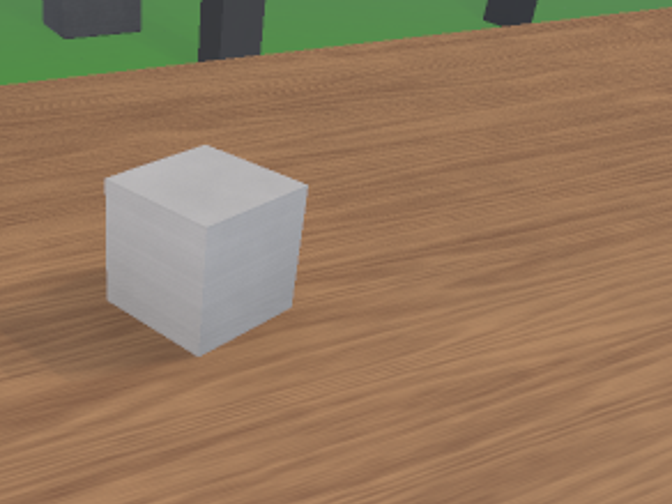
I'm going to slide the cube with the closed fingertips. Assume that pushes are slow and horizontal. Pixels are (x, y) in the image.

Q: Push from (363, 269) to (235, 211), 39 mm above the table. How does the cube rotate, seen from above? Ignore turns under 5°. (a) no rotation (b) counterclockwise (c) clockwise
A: a
